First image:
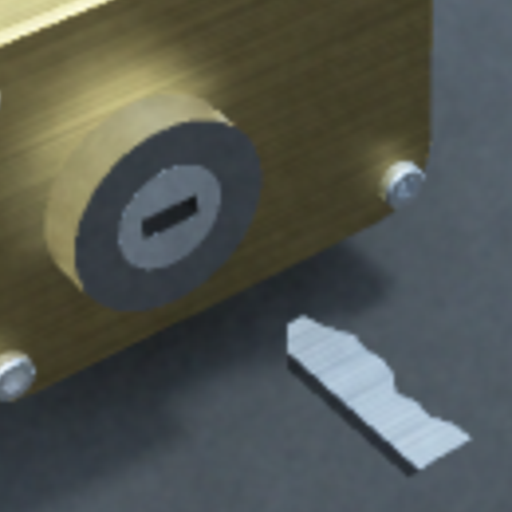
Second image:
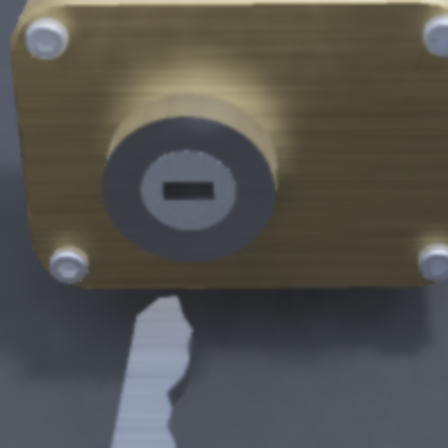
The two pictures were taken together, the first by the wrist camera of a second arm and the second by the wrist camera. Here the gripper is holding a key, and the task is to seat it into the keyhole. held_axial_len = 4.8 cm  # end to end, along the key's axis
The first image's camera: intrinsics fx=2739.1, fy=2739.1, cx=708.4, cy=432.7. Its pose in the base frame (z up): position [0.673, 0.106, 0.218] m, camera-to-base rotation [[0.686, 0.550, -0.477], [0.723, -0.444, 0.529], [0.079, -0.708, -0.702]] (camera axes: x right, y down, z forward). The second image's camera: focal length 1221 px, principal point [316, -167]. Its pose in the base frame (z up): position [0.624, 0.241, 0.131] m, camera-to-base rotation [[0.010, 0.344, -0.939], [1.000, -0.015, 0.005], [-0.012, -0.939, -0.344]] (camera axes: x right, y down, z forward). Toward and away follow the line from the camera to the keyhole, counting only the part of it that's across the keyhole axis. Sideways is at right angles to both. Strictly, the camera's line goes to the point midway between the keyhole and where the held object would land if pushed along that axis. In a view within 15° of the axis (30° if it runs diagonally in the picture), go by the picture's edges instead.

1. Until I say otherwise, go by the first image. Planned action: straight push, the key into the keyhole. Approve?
Yes. It's lined up and straight, so slide it straight in.
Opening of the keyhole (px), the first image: [169, 217]
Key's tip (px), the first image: [295, 329]
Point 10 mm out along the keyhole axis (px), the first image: [227, 268]
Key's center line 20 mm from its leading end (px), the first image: [422, 441]
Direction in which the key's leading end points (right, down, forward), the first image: [-0.68, -0.55, 0.48]
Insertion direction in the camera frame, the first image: [-0.68, -0.56, 0.48]
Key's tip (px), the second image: [169, 306]
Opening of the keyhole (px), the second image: [188, 190]
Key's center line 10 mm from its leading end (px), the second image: [159, 371]
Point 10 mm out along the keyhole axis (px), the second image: [180, 240]
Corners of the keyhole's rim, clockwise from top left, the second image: [162, 182], [213, 181], [214, 199], [163, 199]
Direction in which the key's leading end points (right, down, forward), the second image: [0.00, -0.34, 0.94]
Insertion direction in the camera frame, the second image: [0.00, -0.34, 0.94]
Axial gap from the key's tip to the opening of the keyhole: 22 mm
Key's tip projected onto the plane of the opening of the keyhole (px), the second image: [188, 191]
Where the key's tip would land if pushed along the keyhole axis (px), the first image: [170, 217]
